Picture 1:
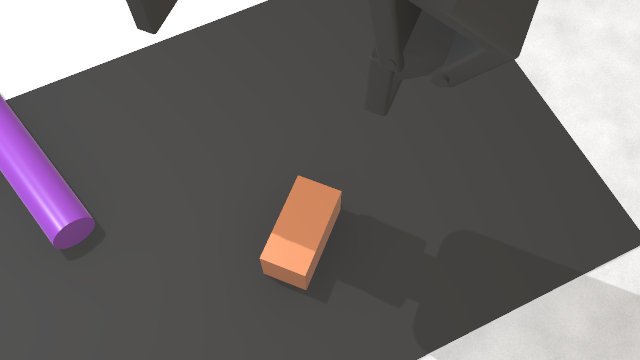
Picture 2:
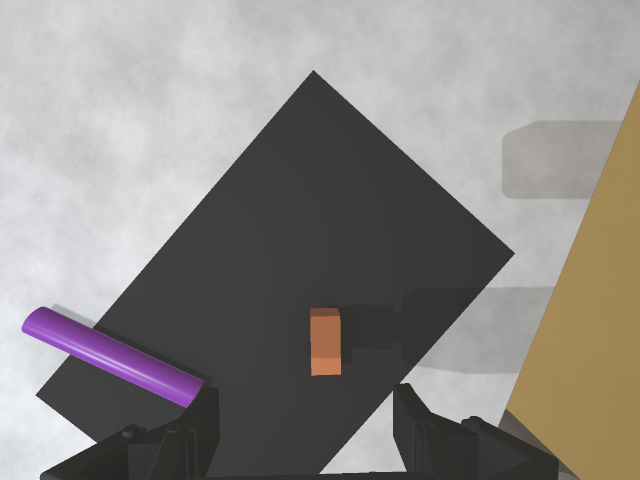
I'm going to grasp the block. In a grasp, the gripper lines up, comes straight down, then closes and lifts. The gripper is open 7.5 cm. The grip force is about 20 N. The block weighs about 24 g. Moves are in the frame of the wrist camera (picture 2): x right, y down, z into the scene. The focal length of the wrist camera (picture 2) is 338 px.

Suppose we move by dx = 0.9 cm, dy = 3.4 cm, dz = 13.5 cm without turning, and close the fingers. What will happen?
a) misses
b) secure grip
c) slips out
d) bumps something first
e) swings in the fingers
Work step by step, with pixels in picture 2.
Open fingertips: (278, 371) and (368, 369)
Their height above the table: 0.9 cm
Way in: clear.
The fingers overlap it by 1.6 cm from their tips.
Width at the pads: 2.2 cm
Once gripped, the pads press on it head-on.
Weight: about 24 g
Center of mass: (324, 340), 2.2 cm horizontally from the middle of where it's gripped
The pads can hold that.
Answer: b

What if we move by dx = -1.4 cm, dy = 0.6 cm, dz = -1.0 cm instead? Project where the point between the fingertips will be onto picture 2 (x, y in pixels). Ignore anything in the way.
(271, 440)

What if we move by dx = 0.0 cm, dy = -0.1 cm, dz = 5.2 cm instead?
(310, 365)

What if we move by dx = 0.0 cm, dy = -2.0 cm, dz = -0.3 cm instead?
(306, 369)

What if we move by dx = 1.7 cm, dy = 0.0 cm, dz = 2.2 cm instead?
(342, 389)

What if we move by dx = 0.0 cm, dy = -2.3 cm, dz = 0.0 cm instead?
(306, 359)

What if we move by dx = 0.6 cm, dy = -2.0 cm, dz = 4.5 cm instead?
(320, 336)

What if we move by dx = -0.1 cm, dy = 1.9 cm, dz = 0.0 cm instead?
(304, 455)
